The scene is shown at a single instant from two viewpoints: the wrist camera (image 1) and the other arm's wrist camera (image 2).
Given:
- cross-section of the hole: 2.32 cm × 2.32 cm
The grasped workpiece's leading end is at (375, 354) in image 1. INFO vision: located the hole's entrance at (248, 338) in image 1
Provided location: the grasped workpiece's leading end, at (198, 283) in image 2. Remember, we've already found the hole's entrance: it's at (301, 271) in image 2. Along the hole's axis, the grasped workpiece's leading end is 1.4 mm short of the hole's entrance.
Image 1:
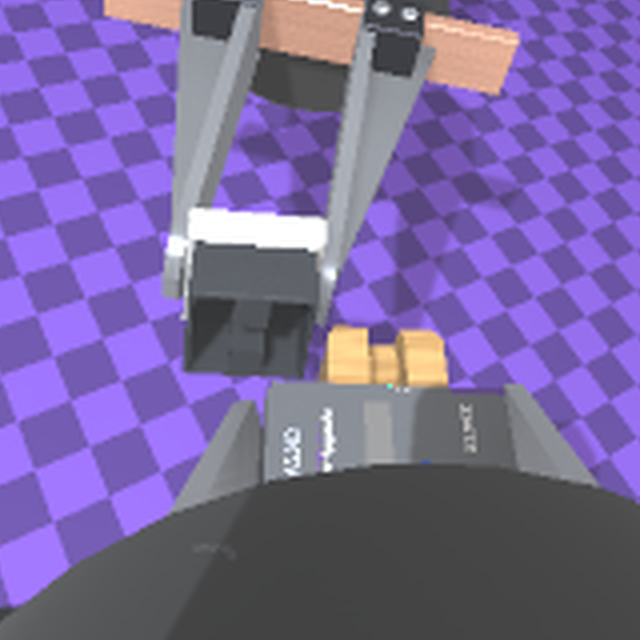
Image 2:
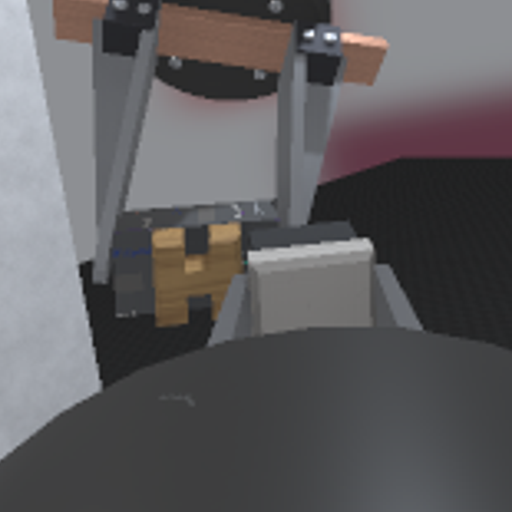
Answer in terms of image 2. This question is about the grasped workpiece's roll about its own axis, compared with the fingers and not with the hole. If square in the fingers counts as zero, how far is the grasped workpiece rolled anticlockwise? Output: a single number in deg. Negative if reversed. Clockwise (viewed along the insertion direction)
-11.2
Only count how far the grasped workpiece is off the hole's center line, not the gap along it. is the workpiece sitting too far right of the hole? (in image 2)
no
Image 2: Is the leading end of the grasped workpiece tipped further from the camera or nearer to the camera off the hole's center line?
nearer
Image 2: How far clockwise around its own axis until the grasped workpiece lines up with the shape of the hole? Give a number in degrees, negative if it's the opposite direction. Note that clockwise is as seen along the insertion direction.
1.4
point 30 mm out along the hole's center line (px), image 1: (240, 474)
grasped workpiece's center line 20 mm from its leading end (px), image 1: (381, 446)
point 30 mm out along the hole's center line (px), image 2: (287, 227)
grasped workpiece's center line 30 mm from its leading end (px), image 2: (199, 249)
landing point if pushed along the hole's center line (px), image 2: (198, 285)
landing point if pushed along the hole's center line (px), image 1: (375, 348)
